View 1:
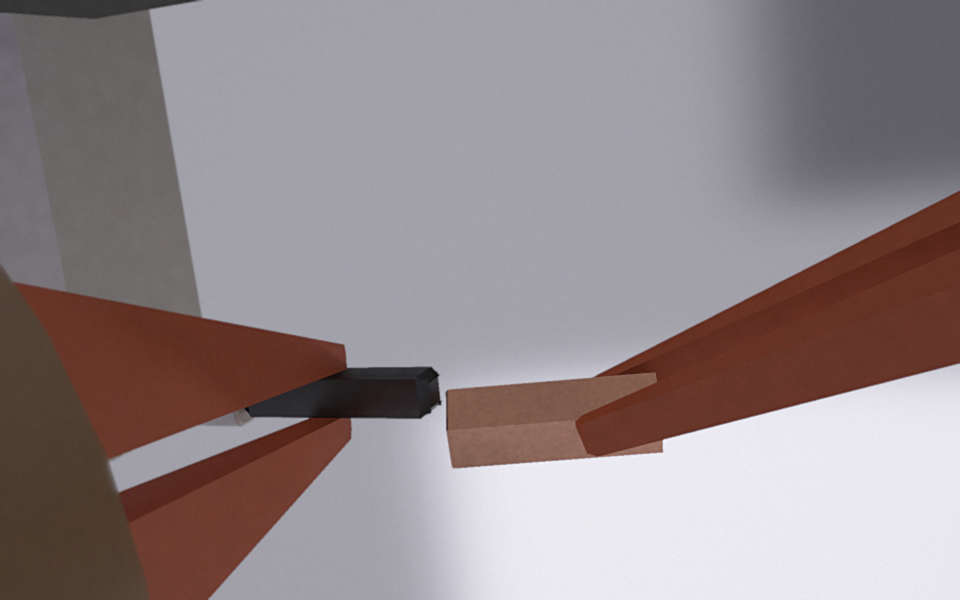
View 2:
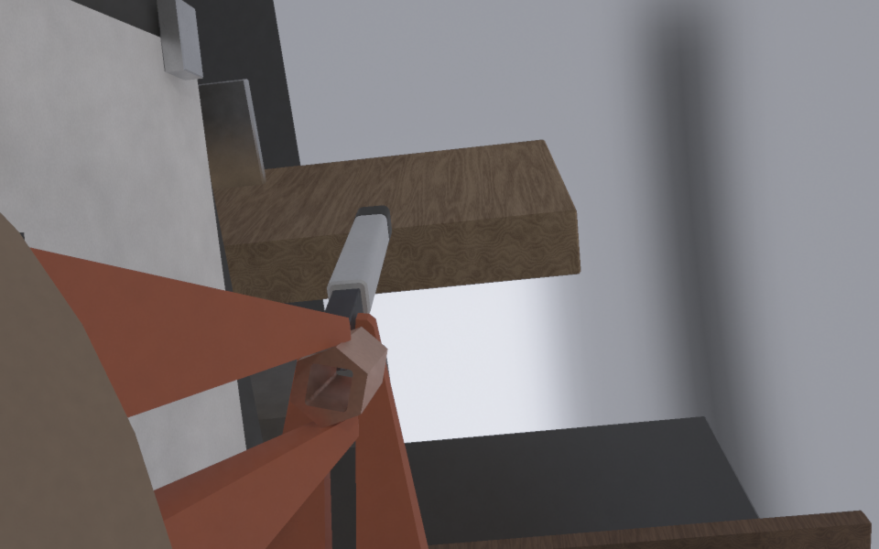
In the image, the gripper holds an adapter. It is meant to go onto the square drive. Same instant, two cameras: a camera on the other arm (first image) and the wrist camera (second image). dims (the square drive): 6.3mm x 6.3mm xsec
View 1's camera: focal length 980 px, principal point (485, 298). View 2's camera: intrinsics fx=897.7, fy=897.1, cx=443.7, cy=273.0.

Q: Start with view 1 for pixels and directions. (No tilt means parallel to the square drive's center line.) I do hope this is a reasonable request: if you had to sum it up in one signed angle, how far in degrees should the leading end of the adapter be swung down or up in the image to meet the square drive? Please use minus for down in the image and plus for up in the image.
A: +4.9°
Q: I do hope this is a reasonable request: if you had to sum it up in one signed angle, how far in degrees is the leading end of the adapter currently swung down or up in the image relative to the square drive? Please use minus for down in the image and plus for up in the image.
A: -4.9°
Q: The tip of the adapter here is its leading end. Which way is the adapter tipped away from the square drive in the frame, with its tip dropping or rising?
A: dropping
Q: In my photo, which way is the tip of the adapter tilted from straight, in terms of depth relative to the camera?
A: Toward the camera
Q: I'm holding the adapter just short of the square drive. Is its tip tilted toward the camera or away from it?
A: Toward the camera.
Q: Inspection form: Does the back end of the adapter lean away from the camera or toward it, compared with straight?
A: The back end leans 16.0° away from the camera.
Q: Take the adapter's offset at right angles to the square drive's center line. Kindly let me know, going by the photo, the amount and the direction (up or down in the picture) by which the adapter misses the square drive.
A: Down, 5.2 mm
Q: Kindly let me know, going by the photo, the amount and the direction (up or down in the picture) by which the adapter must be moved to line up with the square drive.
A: Up, 5.2 mm
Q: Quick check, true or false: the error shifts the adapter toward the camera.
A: False
